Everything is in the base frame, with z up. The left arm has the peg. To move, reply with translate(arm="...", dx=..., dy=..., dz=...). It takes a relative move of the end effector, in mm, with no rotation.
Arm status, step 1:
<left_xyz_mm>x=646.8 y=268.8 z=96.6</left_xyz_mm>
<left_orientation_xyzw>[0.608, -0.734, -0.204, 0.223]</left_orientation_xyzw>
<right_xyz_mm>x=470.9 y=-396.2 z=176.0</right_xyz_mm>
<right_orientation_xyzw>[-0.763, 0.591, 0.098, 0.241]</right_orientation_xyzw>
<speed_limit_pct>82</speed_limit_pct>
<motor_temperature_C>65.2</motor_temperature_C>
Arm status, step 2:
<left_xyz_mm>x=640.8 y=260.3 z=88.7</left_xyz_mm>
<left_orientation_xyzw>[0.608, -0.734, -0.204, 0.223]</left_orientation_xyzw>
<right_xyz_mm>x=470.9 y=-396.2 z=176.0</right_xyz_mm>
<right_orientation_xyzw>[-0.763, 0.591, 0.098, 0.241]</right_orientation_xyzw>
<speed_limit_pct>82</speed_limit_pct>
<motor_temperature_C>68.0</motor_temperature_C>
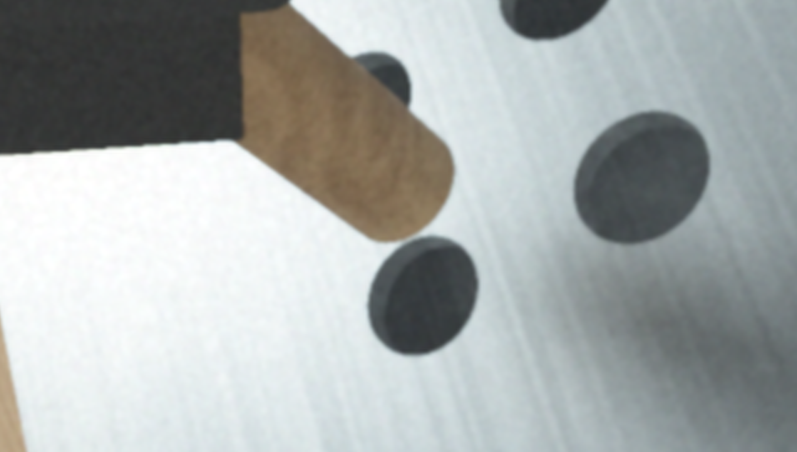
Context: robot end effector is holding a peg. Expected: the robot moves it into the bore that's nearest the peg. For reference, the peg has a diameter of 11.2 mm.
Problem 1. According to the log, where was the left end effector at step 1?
x=646.8 y=268.8 z=96.6
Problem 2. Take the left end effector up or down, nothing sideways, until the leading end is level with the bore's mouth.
translate(arm="left", dx=0.0, dy=0.0, dz=-11.8)
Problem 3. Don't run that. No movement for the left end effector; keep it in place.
translate(arm="left", dx=0.0, dy=0.0, dz=0.0)
